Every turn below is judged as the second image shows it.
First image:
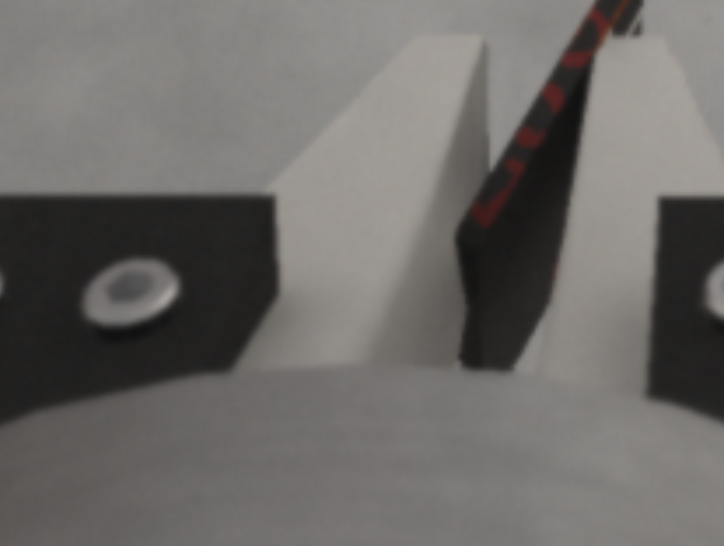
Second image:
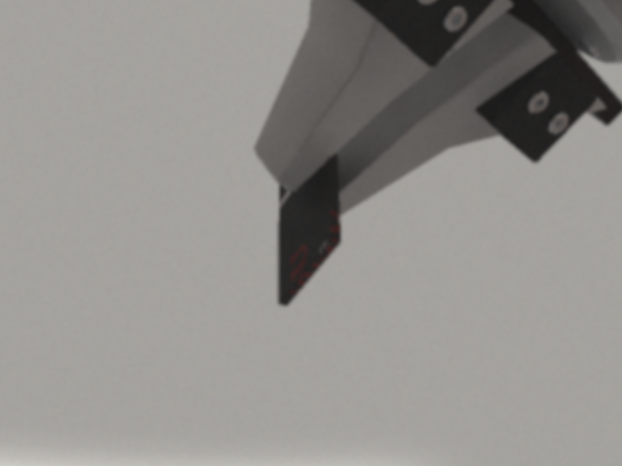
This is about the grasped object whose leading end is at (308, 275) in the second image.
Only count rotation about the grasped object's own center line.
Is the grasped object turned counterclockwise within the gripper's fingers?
Yes
